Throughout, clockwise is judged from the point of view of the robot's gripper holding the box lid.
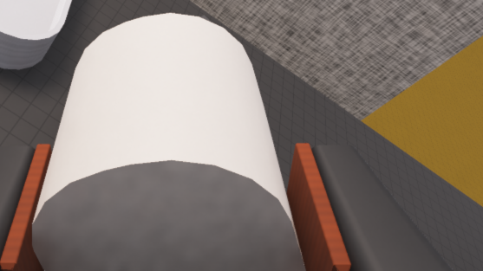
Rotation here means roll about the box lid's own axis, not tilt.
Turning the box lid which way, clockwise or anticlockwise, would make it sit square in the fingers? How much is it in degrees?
17° clockwise

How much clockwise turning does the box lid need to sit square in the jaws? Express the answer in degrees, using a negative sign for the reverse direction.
17
